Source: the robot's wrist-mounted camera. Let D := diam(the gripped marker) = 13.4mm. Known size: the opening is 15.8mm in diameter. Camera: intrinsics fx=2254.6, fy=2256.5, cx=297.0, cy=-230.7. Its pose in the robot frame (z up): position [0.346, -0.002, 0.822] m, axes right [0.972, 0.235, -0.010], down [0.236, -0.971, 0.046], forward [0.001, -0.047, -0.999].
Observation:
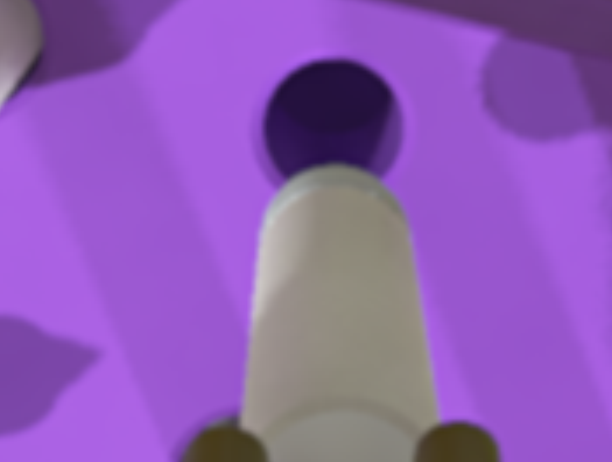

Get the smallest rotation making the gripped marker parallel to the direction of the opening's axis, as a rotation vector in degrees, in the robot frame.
[0, 0, 0]

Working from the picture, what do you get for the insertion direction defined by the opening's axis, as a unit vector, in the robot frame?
[0.00, 0.00, -1.00]

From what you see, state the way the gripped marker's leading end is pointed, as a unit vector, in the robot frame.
[0.00, 0.00, -1.00]

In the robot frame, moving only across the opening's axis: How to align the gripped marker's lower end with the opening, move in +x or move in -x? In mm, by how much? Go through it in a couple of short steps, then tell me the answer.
Move right ≈ 0.1 mm, along [0.97, 0.24, 0.00]
Move down in the image ≈ -0.2 mm, along [0.24, -0.97, 0.00]
x: 0.1 × 0.97 + -0.2 × 0.24 = 0.0 mm
Answer: 0.0 mm

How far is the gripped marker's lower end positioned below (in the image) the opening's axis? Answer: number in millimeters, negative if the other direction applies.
0.2

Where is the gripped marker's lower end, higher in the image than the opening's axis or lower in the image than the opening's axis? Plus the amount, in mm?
0.2 mm lower

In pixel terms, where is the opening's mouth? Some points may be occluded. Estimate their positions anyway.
x=333, y=130

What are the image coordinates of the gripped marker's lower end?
x=335, y=238

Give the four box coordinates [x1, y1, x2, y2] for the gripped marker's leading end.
[272, 175, 399, 300]

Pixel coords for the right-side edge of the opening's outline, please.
x=404, y=130

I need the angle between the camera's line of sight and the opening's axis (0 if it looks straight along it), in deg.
12

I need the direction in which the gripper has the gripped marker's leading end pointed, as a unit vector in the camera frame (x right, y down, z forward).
[0.01, -0.05, 1.00]

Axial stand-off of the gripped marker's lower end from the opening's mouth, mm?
Can't tell exactly from nearly end-on: probably 38 to 64 mm. A look from the side would settle it.

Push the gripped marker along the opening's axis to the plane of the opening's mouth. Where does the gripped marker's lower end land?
x=332, y=131
